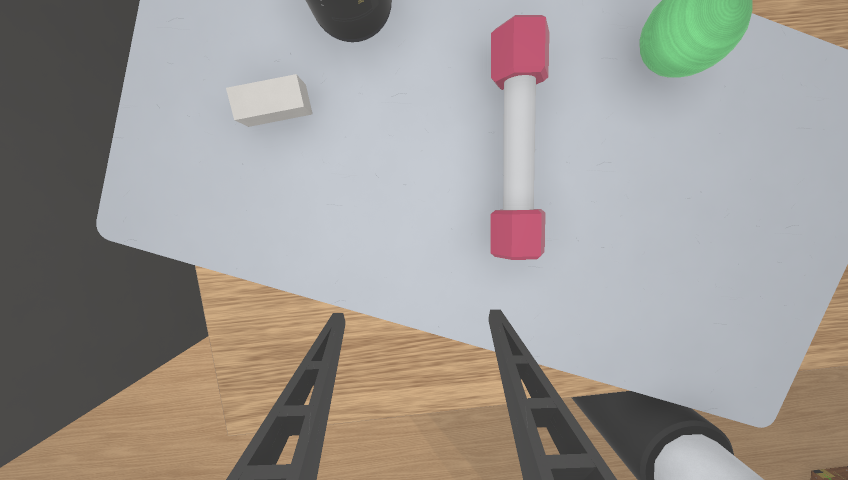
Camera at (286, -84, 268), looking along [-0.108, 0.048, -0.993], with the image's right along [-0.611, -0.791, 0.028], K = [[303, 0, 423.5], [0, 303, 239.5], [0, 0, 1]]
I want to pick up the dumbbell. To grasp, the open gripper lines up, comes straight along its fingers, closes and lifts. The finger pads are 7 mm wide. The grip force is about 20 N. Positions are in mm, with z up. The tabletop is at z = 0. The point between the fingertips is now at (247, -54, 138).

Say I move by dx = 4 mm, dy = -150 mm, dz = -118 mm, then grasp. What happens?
A finger hits the dumbbell on the way in.
